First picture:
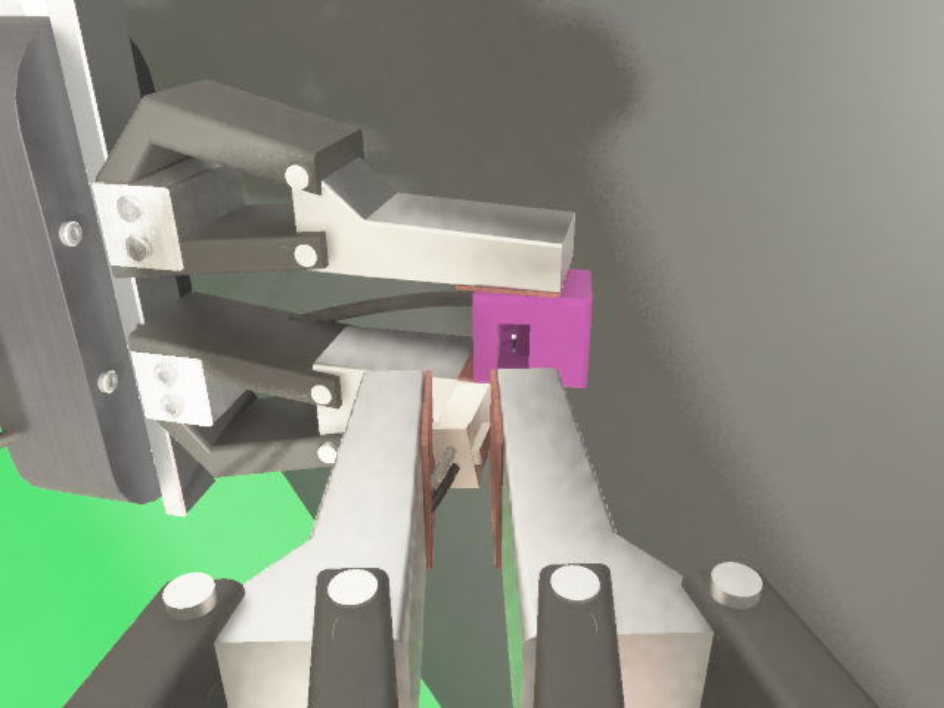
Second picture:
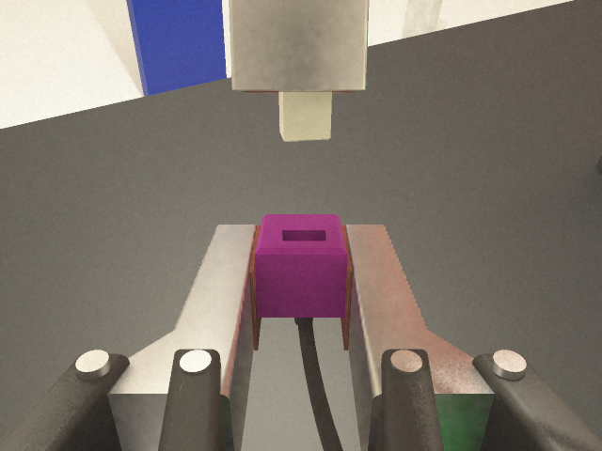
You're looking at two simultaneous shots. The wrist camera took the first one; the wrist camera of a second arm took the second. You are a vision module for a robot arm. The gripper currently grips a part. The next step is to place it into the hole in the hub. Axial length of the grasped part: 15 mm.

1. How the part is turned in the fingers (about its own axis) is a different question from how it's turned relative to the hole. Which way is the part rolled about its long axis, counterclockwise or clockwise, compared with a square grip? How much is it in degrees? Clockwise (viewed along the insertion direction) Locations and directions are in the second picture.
Counterclockwise, 10.2°
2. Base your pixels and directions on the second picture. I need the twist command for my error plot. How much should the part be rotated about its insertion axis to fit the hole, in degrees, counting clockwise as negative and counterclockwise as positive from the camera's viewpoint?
-10.2°
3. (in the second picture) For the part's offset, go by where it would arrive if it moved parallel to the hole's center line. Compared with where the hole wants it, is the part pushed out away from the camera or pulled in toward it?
Pulled in
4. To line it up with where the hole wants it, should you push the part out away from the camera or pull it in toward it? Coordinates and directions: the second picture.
Push out
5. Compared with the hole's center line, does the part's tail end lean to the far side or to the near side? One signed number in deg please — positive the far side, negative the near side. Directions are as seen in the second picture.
-8.6
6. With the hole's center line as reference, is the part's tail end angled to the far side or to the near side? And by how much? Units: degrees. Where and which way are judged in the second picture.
Near side, 8.6°
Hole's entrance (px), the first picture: x=513, y=347
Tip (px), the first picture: x=479, y=406
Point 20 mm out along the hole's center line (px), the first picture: x=506, y=399
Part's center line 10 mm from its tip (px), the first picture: x=463, y=439
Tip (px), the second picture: x=304, y=136
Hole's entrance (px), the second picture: x=303, y=235
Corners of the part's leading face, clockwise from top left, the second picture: x=279, y=133, x=324, y=130, x=330, y=139, x=283, y=142
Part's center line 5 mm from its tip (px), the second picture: x=304, y=111
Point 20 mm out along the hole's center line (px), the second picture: x=304, y=144
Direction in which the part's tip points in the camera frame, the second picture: [0.00, 0.87, 0.50]
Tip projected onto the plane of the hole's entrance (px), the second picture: x=304, y=243
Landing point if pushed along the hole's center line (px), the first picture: x=490, y=346
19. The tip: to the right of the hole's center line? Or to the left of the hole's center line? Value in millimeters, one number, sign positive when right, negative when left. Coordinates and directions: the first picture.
-4.2
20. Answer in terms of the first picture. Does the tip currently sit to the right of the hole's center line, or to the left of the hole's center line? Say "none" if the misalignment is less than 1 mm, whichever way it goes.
Left
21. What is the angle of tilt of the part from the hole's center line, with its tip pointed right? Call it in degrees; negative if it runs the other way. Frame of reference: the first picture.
8.5
